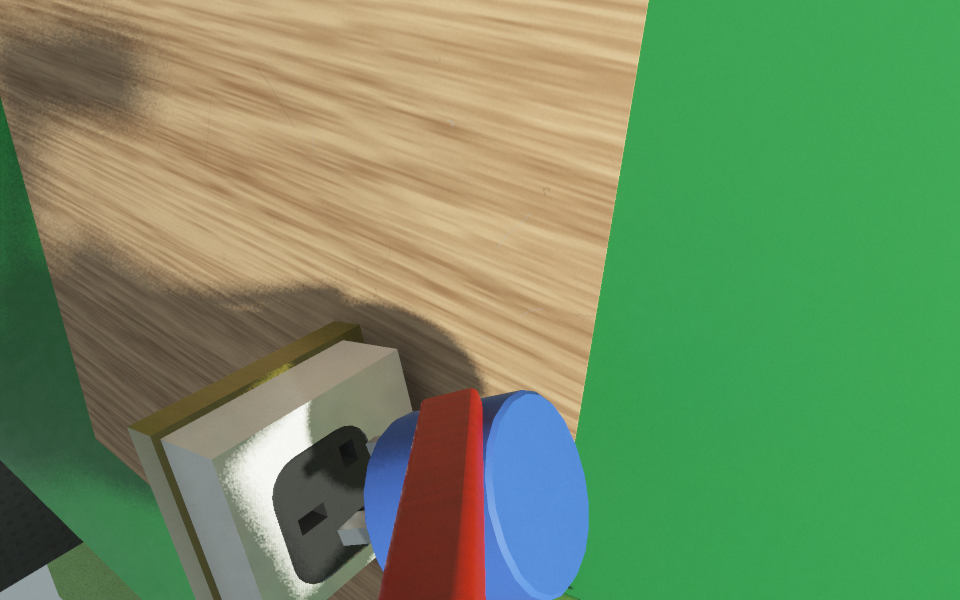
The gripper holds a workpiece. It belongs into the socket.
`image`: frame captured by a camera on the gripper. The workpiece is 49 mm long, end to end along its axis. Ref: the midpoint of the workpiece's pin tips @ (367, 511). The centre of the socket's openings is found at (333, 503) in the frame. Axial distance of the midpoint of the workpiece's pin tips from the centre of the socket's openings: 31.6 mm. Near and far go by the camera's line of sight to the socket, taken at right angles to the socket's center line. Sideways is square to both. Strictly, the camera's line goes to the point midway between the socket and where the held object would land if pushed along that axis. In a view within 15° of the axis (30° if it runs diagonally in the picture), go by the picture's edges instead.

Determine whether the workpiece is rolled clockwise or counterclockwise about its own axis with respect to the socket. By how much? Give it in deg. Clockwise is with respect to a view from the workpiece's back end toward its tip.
Clockwise, 4°
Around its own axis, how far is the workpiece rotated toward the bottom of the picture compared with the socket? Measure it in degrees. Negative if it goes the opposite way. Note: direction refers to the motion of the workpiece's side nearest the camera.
-4
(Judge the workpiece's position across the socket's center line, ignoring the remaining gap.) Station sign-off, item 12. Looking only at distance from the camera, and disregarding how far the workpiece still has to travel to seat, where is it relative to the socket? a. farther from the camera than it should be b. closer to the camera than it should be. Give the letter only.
b
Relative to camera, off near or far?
Near
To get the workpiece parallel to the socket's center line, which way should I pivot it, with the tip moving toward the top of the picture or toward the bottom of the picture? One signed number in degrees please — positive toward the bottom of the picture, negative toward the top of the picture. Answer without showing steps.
-19
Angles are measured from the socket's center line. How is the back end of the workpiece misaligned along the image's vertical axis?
Tilted up
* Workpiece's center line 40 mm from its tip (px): (508, 494)
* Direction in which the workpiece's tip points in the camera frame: [-0.83, 0.23, 0.50]
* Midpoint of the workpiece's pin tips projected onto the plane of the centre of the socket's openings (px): (289, 481)
